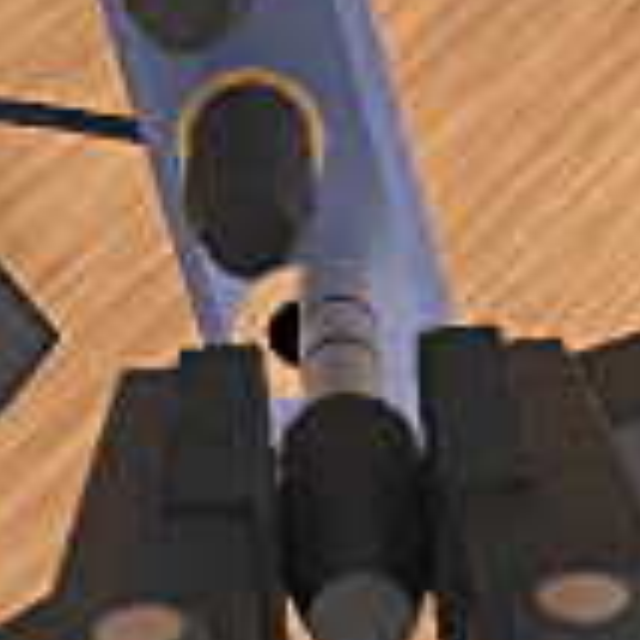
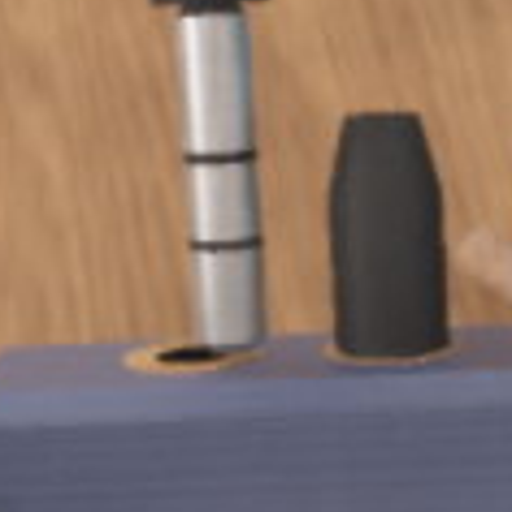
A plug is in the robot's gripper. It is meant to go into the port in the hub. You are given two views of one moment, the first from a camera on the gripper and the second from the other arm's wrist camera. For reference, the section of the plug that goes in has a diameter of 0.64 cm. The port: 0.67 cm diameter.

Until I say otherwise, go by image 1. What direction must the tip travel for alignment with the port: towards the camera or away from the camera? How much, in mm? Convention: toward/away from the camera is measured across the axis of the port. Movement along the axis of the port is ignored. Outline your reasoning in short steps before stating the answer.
Image 1: tip at (334, 286), port at (305, 333)
Image 2: tip at (233, 346), port at (192, 355)
Let g be the gap along the axis, d the offset away from image 1's camera, and s the offset to the right in image 1
s ≈ 2.7 mm
In image 1 it looks -3.8 mm out along the axis: 0.42 g + 0.91 d - 0.02 s = -3.8
In image 2 it looks 0.4 mm out along the axis: 0.97 g + 0.08 d - 0.22 s = 0.4
Solving: g = 1.4 mm, d = -4.8 mm
Answer: away, 4.8 mm
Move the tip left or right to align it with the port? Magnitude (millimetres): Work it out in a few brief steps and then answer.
Tip at (334, 286), port at (305, 333)
Gap along the axis ≈ 1.5 mm
Pushed straight in, it lands at (334, 279)
Its miss has a component of 32.0 px right
Scale that way ≈ 11.75 px/mm
Offset = 32.0 / 11.75 = 2.7 mm
Answer: left, 2.7 mm
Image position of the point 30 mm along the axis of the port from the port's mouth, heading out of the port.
(313, 511)
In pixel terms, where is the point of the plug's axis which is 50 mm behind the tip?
(361, 614)
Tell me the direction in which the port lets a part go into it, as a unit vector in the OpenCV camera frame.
[-0.01, -0.30, 0.95]
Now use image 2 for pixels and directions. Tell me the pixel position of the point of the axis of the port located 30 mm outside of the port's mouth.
(169, 22)
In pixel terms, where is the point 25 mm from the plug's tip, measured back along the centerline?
(214, 62)
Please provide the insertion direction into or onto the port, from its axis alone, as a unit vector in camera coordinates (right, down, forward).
[0.05, 0.99, 0.13]
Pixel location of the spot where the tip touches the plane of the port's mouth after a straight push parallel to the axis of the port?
(234, 363)
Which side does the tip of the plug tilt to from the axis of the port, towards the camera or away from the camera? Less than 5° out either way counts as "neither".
neither
